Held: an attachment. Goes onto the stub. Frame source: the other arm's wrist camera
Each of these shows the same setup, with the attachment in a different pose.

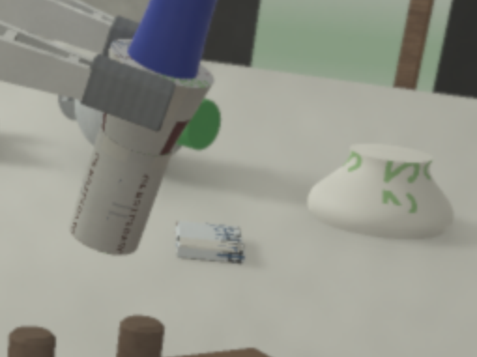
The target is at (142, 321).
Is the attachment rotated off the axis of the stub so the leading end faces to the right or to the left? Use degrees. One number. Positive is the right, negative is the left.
-12.6
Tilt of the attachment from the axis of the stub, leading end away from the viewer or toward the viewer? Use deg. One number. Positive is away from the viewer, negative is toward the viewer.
9.3
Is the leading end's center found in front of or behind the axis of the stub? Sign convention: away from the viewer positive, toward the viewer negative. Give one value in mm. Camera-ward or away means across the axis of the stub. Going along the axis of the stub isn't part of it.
27
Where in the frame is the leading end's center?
(102, 237)
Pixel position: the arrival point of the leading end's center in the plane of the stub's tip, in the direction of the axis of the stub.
(99, 275)
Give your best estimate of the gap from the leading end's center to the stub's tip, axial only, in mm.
8 mm

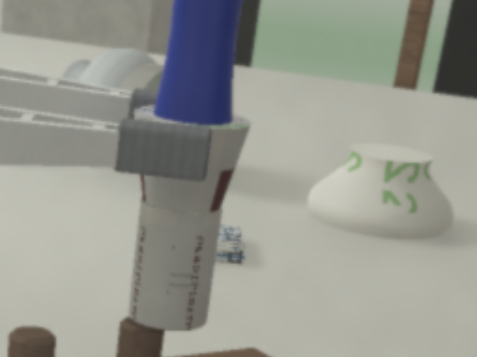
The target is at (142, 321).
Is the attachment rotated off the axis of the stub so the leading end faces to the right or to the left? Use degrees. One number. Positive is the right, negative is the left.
0.0
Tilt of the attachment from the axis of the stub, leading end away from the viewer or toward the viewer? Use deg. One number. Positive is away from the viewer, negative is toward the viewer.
0.0
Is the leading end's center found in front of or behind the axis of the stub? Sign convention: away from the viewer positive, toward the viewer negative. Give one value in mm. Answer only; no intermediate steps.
0
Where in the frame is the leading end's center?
(167, 318)
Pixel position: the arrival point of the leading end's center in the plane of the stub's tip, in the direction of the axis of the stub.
(166, 323)
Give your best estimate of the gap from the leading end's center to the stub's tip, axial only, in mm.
1 mm

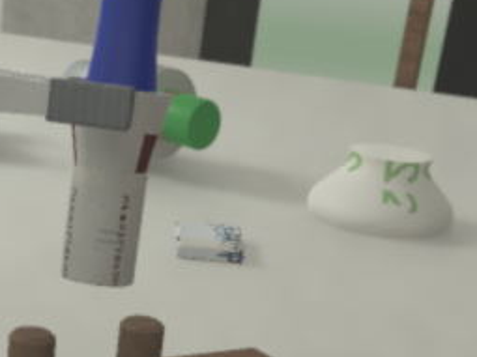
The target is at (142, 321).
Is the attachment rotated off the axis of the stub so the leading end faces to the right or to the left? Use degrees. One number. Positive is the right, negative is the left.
-1.4
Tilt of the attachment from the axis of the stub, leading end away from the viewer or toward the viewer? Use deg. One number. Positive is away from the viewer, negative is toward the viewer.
-7.4
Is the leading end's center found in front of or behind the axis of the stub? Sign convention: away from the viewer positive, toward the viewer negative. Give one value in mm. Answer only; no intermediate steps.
20
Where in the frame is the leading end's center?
(96, 279)
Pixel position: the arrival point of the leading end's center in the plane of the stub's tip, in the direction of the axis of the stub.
(96, 284)
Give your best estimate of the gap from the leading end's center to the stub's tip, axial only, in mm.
1 mm

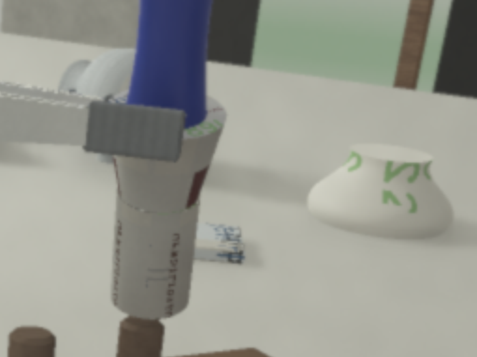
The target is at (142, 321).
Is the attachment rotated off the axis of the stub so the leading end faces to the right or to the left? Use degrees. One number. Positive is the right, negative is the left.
1.6
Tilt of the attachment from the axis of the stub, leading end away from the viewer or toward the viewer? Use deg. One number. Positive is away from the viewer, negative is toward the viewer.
14.9
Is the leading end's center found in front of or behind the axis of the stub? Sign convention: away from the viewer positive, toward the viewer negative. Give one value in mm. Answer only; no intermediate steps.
1
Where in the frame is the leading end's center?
(149, 298)
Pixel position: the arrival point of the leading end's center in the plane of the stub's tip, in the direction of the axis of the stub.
(147, 319)
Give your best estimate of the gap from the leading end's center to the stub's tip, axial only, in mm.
4 mm

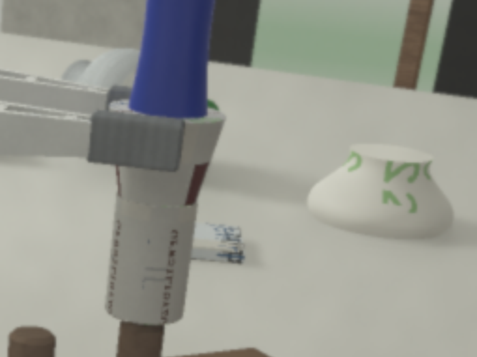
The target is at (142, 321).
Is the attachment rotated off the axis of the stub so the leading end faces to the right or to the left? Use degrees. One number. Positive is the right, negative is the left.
0.0
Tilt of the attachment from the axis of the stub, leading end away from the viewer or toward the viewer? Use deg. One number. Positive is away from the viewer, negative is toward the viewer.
0.0
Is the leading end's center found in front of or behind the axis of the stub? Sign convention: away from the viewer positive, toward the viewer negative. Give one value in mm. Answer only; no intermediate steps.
0
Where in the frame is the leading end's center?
(143, 312)
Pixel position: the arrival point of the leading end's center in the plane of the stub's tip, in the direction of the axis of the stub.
(142, 321)
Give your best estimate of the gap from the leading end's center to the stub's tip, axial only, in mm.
2 mm

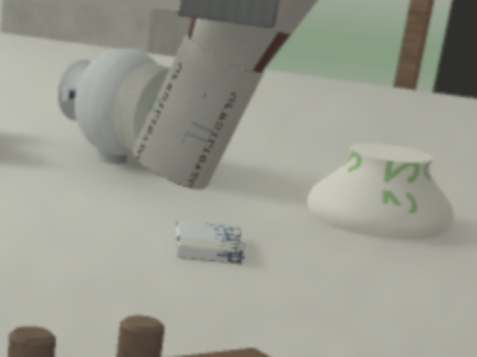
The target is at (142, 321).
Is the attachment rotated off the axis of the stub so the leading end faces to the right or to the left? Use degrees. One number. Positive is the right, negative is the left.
-19.0
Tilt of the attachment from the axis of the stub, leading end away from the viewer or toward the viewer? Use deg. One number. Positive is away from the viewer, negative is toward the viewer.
3.1
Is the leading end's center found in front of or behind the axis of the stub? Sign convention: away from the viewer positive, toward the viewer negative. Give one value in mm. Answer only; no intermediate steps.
0
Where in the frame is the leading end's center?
(169, 169)
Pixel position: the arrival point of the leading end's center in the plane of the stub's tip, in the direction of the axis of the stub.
(151, 321)
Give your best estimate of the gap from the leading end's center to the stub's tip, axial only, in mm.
28 mm

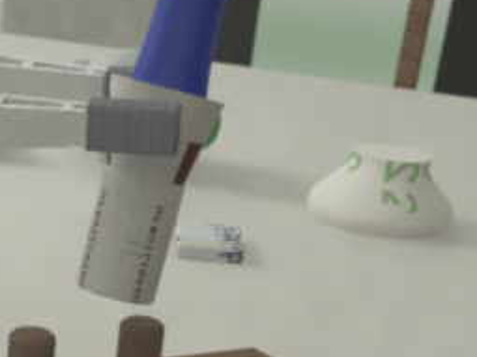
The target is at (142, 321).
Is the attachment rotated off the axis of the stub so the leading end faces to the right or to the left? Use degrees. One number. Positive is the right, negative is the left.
-8.6
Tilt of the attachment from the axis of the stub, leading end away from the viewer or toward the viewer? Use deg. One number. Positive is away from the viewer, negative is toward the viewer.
-8.2
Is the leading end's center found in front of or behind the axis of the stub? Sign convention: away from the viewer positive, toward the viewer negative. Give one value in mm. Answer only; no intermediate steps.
-4
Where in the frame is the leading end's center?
(114, 293)
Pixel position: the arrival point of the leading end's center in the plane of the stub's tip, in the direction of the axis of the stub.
(111, 323)
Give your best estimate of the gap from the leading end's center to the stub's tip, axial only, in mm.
6 mm
